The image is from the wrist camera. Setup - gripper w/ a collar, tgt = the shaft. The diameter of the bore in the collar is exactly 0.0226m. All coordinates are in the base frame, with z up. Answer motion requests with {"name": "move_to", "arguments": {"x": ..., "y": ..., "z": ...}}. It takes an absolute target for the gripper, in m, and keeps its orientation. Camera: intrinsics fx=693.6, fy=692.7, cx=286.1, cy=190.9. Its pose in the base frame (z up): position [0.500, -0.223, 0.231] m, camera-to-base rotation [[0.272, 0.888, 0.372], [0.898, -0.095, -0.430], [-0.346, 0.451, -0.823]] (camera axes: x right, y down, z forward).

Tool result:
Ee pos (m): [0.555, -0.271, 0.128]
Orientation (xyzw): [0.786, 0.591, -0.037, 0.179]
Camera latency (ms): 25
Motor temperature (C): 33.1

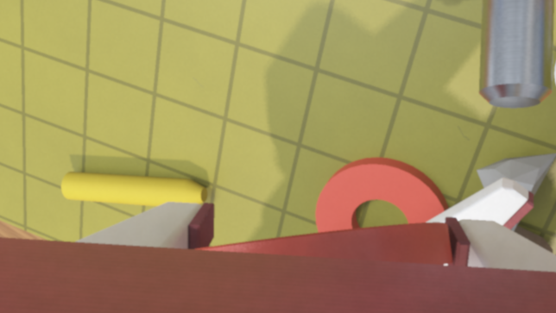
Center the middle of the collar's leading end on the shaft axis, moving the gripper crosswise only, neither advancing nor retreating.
{"name": "move_to", "arguments": {"x": 0.574, "y": -0.240, "z": 0.106}}
